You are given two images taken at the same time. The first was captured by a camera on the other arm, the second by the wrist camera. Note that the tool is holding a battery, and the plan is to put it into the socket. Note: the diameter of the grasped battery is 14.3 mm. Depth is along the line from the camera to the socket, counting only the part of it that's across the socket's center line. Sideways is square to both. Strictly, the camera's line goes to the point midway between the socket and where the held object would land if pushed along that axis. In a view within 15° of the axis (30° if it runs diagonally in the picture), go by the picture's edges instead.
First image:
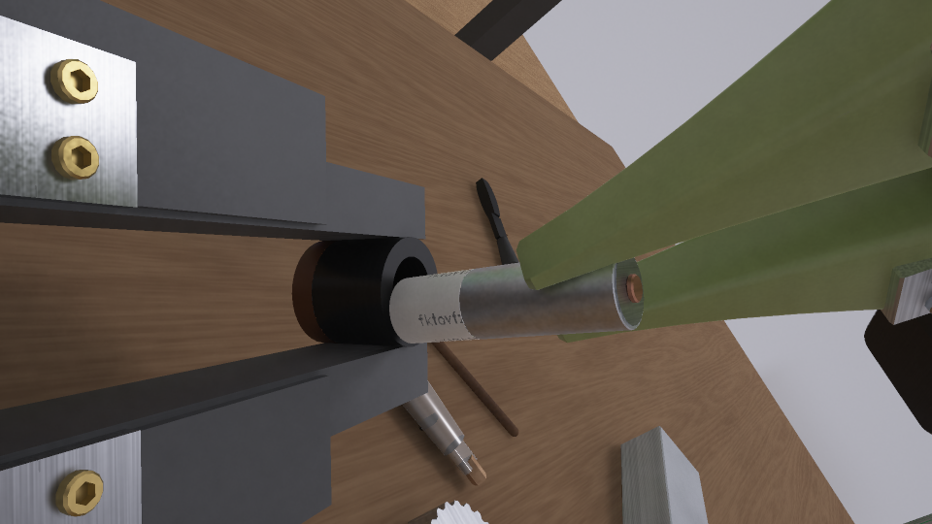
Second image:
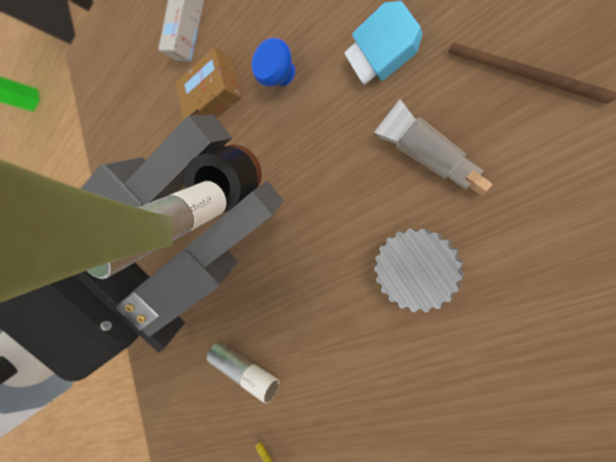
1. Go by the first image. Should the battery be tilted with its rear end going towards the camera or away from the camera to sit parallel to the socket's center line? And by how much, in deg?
Away, 8°
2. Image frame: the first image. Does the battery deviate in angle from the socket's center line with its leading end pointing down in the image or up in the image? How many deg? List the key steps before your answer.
Leading end at [410, 310]
50 mm back along its center line: [630, 288]
If it were straight, that would be at [643, 315]
The difference has a component of 26.2 px up in the image
At about 5.63 px/mm, that's 26.2 / 5.63 = 4.7 mm
Its rear end leans asin(4.7 / 50) = 5° that way, so its leading end points down in the image
Answer: Down, 5°
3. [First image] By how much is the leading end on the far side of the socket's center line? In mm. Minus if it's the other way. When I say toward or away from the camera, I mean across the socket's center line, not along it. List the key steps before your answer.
The first image: leading end at [410, 310], socket at [412, 291]
The second image: leading end at [212, 198], socket at [212, 184]
Let g be the gap along the axis, d the offset away from the first image's camera, and s the offset downward in the first image
s ≈ 4.2 mm
In the first image it looks -0.4 mm out along the axis: 0.85 g + 0.53 d - 0.01 s = -0.4
In the second image it looks 2.8 mm out along the axis: 0.57 g - 0.82 d - 0.11 s = 2.8
Solving: g = 1.4 mm, d = -3.0 mm
Answer: -3.0
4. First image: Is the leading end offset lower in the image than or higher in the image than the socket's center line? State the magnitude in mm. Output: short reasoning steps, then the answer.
Leading end at [410, 310], socket at [412, 291]
Gap along the axis ≈ 1.4 mm
Pushed straight in, it lands at [404, 310]
Its miss has a component of 18.9 px down in the image
Scale that way ≈ 4.52 px/mm
Offset = 18.9 / 4.52 = 4.2 mm
Answer: Lower, 4.2 mm
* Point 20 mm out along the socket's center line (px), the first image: [493, 291]
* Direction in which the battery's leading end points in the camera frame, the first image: [-0.82, 0.12, 0.57]
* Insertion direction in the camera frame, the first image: [-0.89, 0.02, 0.45]
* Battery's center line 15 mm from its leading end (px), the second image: [185, 210]
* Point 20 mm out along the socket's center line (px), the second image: [182, 201]
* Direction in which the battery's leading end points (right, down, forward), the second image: [0.38, -0.40, 0.83]
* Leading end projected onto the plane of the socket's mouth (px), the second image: [213, 197]
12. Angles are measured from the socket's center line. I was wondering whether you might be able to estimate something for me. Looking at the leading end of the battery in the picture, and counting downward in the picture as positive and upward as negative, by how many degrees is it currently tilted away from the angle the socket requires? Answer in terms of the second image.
+4°
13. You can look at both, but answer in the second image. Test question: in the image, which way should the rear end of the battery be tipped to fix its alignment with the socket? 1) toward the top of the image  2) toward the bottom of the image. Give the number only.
2
